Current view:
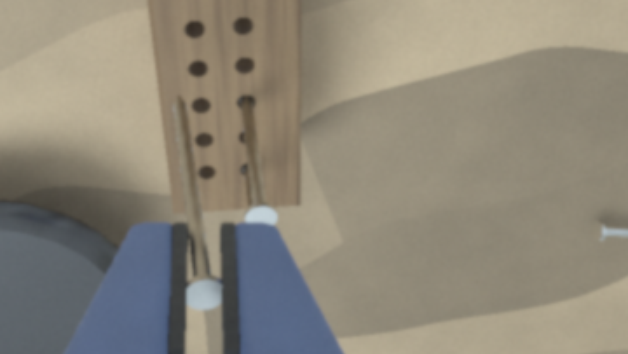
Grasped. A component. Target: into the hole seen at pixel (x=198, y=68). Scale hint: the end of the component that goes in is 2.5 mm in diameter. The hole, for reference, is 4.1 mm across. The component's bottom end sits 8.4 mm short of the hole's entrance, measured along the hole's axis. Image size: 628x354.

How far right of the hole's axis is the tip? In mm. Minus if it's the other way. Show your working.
Tip at (178, 95), hole at (198, 68)
Gap along the axis ≈ 8.4 mm
Pushed straight in, it lands at (178, 69)
Its miss has a component of 19.3 px left
Scale that way ≈ 4.96 px/mm
Offset = 19.3 / 4.96 = 3.9 mm
Final answer: -3.9
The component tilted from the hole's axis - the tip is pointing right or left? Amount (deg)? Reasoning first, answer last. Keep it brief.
Tip at (178, 95)
30 mm back along its center line: (192, 201)
If it were straight, that would be at (178, 213)
The difference has a component of 13.9 px right
At about 6.42 px/mm, that's 13.9 / 6.42 = 2.2 mm
Its back end leans asin(2.2 / 30) = 4° that way, so its tip points left
Final answer: Left, 4°
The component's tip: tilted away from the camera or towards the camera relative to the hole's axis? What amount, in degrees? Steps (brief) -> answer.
Tip at (178, 95)
30 mm back along its center line: (192, 201)
If it were straight, that would be at (178, 213)
The difference has a component of 10.5 px towards the camera
At about 4.59 px/mm, that's 10.5 / 4.59 = 2.3 mm
Its back end leans asin(2.3 / 30) = 4° that way, so its tip points away from the camera
Final answer: Away, 4°
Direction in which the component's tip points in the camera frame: [-0.10, -0.46, 0.88]
